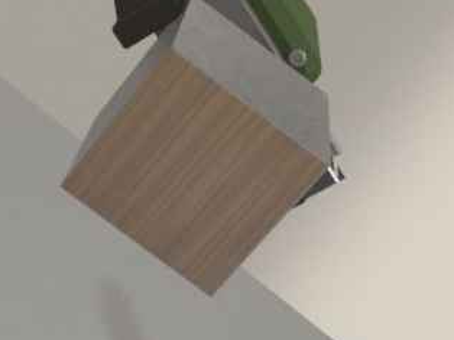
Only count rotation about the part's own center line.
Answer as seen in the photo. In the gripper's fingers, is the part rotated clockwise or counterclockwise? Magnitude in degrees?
Counterclockwise, 20.4°

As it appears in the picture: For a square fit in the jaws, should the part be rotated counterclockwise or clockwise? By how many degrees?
Clockwise, 20.4°

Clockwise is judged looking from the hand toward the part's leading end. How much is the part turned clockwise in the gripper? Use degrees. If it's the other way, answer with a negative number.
20.4
